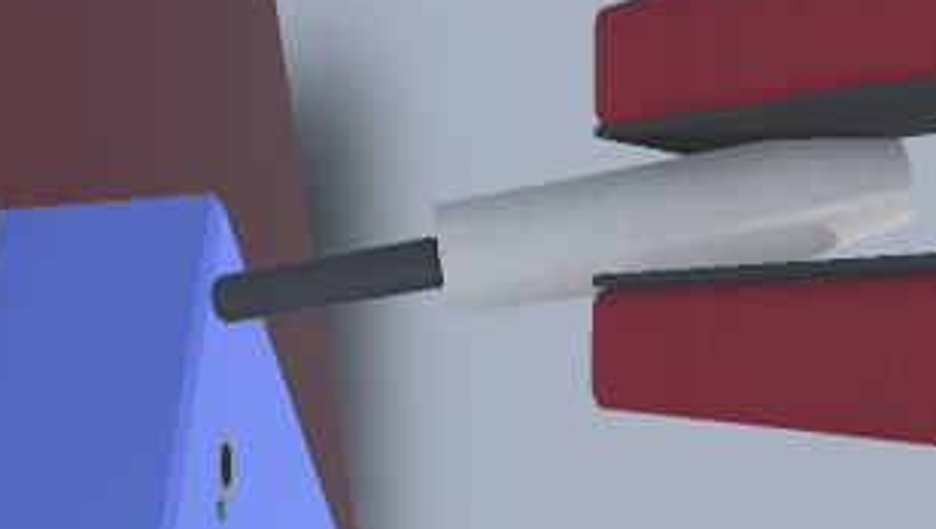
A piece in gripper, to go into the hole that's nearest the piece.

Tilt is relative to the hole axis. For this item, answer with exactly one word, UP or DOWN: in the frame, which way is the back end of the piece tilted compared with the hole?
UP
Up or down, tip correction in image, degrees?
Up 7°
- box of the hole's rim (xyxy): [220, 442, 231, 487]
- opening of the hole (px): (225, 465)
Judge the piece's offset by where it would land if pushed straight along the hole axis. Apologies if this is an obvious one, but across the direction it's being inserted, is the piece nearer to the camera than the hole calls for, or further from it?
nearer
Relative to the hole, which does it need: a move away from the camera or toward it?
away
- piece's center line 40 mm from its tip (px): (771, 203)
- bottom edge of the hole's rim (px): (226, 487)
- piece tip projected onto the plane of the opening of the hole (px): (158, 303)
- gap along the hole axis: 4.9 mm
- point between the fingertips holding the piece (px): (654, 215)
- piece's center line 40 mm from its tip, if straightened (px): (777, 273)
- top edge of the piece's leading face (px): (213, 283)
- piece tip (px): (216, 300)
